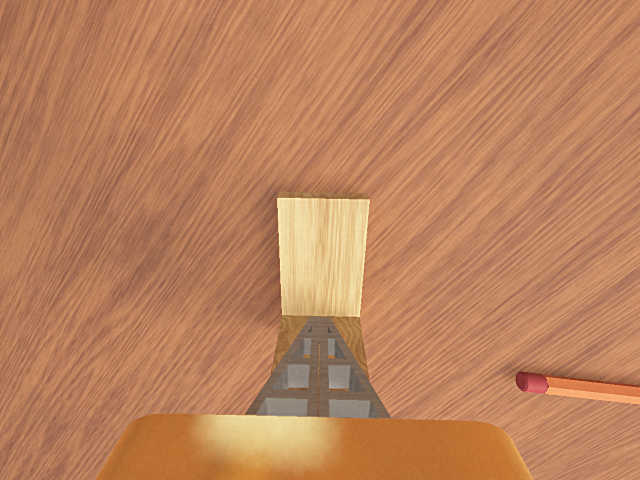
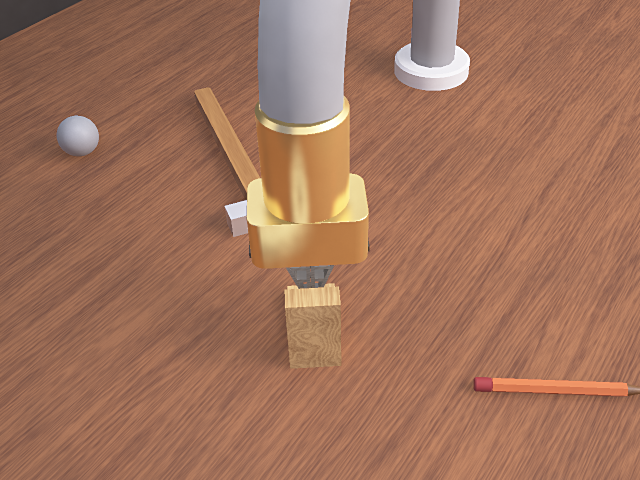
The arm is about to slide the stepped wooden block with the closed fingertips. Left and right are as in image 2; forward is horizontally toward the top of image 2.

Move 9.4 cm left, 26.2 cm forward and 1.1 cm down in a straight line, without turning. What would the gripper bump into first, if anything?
Nothing
